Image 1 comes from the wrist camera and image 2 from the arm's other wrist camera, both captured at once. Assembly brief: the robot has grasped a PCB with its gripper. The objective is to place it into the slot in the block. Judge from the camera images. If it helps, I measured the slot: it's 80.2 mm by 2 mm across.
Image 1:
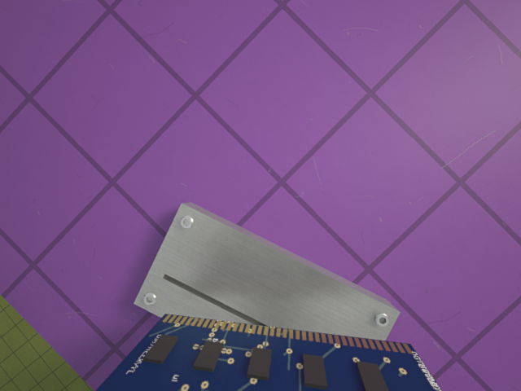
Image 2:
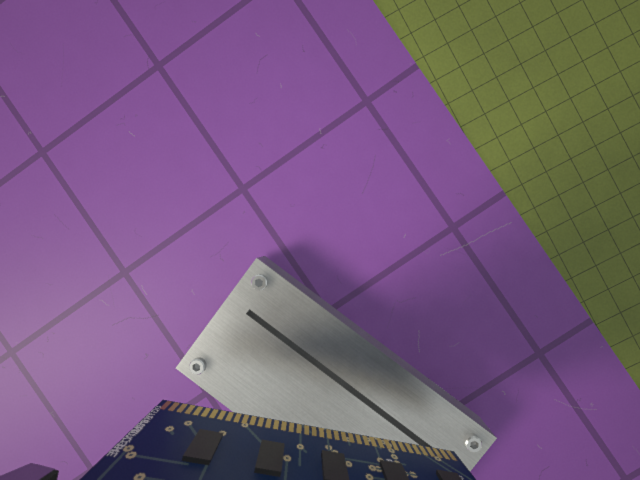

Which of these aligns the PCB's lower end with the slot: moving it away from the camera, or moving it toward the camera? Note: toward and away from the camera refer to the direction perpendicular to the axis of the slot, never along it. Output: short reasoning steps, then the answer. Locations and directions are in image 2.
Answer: Image 2: leading end at (313, 428), slot at (348, 387)
Image 1: leading end at (278, 329), slot at (254, 322)
Let g be the gap along the axis, d the offset away from image 2's camera, and s the offset to the right in image 2
s ≈ -9.9 mm
In image 2 it looks 9.2 mm out along the axis: 0.51 g + 0.86 d + 0.09 s = 9.2
In image 1 it looks 0.9 mm out along the axis: 0.53 g - 0.81 d + 0.26 s = 0.9
Solving: g = 12.8 mm, d = 4.1 mm
Answer: toward
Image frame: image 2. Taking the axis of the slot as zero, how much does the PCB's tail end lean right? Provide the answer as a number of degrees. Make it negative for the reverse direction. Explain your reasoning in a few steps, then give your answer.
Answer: Leading end at (313, 428)
10 mm back along its center line: (314, 457)
If it were straight, that would be at (309, 461)
The difference has a component of 5.0 px right
At about 4.34 px/mm, that's 5.0 / 4.34 = 1.2 mm
Its tail end leans asin(1.2 / 10) = 7° that way, so its leading end points left
Answer: 7
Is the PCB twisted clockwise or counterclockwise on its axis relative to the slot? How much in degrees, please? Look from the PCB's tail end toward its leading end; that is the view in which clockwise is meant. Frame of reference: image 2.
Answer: 24 degrees counterclockwise
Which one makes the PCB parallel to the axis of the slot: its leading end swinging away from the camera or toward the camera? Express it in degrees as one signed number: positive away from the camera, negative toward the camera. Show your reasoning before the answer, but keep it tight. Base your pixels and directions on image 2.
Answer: If it were straight, the PCB would be seen about 37° from end-on
It's seen about 32° from end-on
Its tail end leans 37 - 32 = 5° toward the camera, so its leading end points away from the camera
Answer: -5
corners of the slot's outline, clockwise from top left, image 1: (167, 275), (344, 365), (342, 369), (165, 279)
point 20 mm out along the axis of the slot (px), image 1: (248, 363)
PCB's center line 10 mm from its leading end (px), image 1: (276, 355)
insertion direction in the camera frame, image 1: [0.03, -0.02, 1.00]
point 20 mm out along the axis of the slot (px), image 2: (352, 435)
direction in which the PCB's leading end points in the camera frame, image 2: [-0.08, 0.07, 0.99]
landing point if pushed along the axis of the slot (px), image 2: (316, 399)
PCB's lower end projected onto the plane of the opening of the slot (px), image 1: (277, 308)
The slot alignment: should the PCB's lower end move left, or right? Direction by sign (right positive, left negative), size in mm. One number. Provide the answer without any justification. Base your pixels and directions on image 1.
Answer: -8.8
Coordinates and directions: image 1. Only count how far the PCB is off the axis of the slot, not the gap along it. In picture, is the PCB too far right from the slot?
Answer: Yes
